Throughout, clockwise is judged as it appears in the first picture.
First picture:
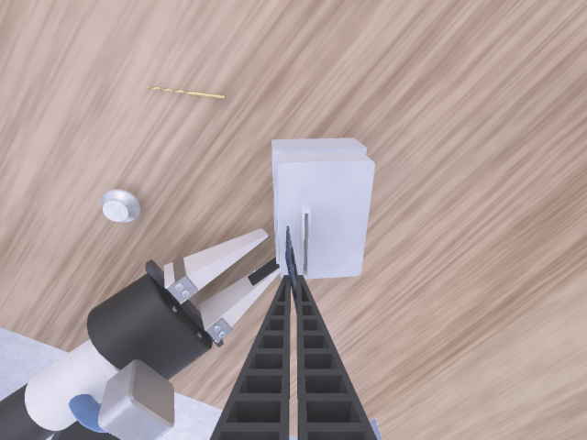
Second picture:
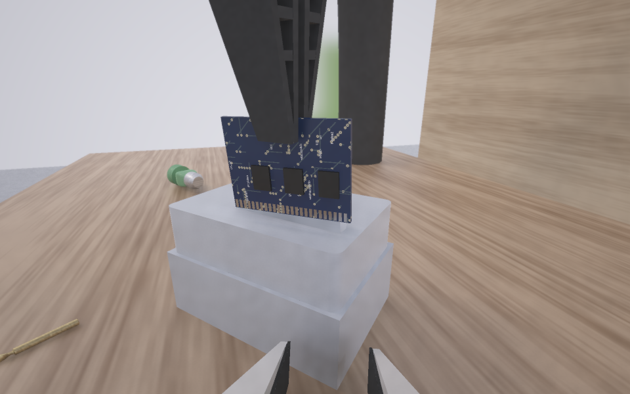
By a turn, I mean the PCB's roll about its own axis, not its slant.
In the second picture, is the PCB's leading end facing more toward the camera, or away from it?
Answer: away
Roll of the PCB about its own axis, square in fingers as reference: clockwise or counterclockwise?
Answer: counterclockwise
